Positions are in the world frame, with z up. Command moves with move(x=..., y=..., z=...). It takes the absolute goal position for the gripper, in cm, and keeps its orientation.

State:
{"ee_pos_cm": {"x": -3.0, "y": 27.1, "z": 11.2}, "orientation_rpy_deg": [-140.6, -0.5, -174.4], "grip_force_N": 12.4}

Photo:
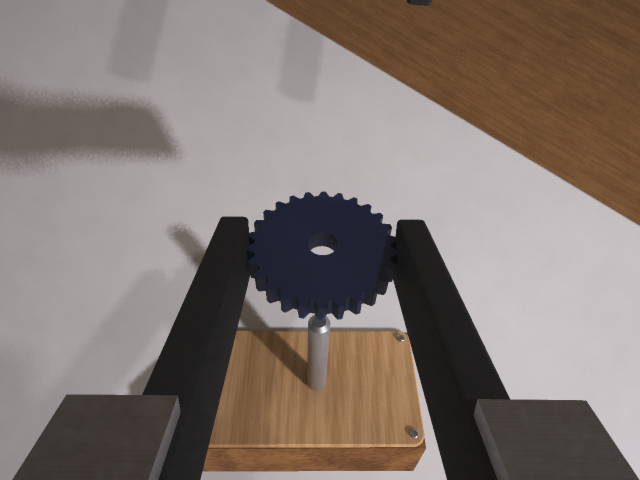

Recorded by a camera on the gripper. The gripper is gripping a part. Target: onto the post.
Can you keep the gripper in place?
move(x=-3.0, y=27.1, z=11.2)
